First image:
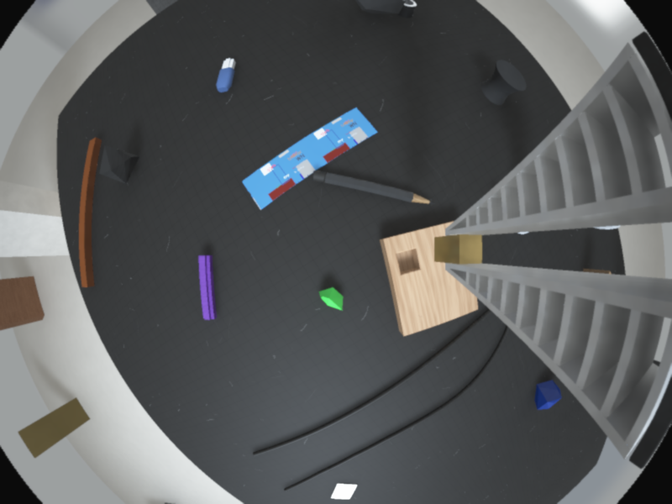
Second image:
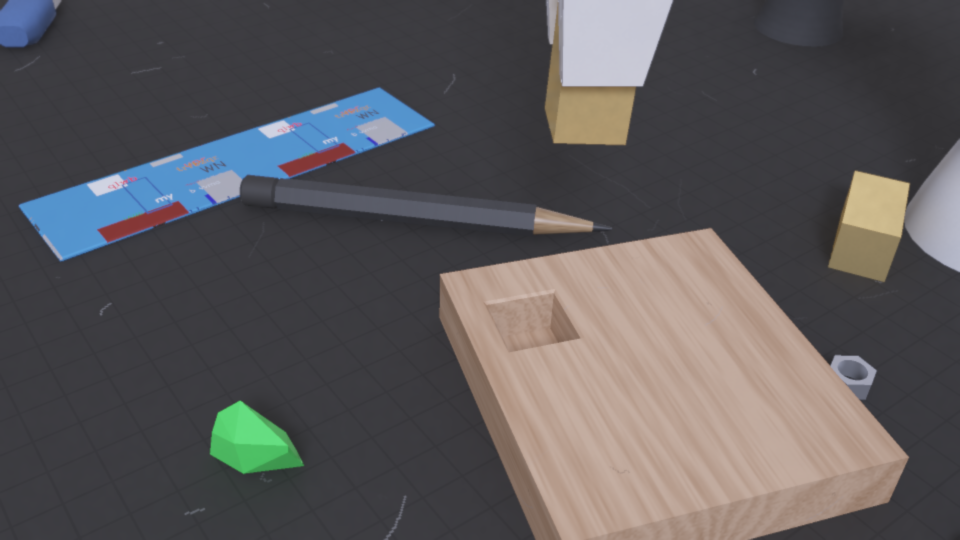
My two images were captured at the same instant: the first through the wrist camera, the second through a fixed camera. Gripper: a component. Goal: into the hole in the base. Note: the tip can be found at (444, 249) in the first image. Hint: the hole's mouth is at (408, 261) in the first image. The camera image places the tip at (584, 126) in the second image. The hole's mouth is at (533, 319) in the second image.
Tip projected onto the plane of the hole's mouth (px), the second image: (565, 292)
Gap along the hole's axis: 44.9 mm
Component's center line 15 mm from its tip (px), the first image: (457, 249)

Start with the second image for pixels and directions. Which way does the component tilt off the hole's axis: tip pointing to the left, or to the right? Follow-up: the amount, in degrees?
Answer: 2° left

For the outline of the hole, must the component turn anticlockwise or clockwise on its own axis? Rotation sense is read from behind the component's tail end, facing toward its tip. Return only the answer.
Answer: Anticlockwise
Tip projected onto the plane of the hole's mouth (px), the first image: (419, 249)

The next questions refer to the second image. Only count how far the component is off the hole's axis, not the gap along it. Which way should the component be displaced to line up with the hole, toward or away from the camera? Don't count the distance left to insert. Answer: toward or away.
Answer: toward
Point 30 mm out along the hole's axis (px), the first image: (422, 263)
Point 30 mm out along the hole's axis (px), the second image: (542, 211)
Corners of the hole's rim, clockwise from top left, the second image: (486, 302), (554, 290), (581, 336), (510, 350)
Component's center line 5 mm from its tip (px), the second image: (587, 104)
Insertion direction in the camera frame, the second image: [-0.03, 0.79, 0.61]

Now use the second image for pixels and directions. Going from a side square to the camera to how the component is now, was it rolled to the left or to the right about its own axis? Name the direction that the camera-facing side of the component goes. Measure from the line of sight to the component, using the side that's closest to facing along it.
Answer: Right
